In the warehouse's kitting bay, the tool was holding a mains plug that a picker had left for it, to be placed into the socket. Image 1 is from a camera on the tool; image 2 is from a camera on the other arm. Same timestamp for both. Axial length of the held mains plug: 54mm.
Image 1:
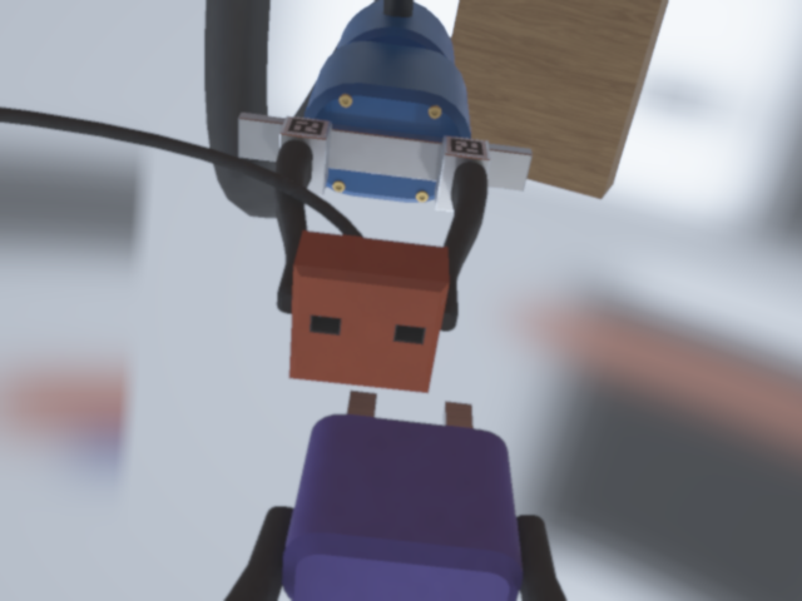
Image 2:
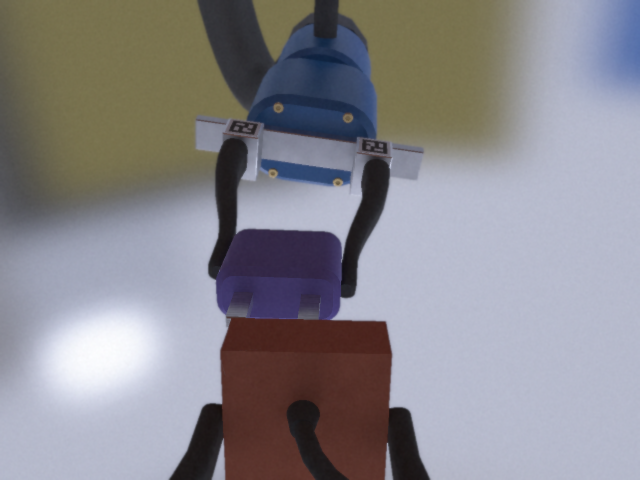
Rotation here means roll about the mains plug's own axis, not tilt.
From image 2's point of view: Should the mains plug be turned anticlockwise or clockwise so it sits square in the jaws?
Clockwise

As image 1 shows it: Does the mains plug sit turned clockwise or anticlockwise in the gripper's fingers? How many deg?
Clockwise, 6.4°
